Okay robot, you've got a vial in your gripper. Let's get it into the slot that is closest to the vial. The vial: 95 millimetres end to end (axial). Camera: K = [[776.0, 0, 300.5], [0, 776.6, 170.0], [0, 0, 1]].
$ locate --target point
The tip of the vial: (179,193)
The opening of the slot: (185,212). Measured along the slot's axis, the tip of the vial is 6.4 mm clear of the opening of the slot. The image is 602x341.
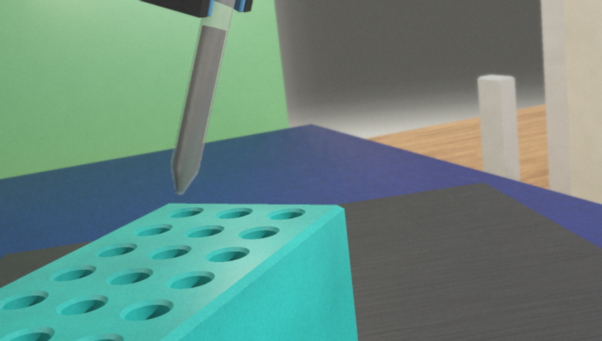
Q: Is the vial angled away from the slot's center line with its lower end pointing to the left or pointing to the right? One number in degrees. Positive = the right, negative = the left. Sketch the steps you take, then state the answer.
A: Lower end at (179,193)
50 mm back along its center line: (212,36)
If it were straight, that would be at (154,32)
The difference has a component of 57.3 px to the right
At about 3.32 px/mm, that's 57.3 / 3.32 = 17.3 mm
Its upper end leans asin(17.3 / 50) = 20° that way, so its lower end points to the left
=> -20
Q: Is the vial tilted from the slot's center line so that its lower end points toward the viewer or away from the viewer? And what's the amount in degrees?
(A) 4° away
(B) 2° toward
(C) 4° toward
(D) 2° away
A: C
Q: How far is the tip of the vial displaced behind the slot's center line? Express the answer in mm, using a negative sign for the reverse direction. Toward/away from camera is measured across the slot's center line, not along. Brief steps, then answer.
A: Lower end at (179,193), slot at (185,212)
Gap along the axis ≈ 6.4 mm
Pushed straight in, it lands at (182,213)
Its miss has a component of 0.6 px toward the viewer
Scale that way ≈ 0.79 px/mm
Offset = 0.6 / 0.79 = 0.8 mm
=> -0.8
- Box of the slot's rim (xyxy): [170, 208, 200, 217]
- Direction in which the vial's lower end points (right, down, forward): [-0.22, 0.97, 0.08]
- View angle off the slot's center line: 76°
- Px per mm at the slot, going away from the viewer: 0.8
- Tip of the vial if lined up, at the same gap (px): (182,192)
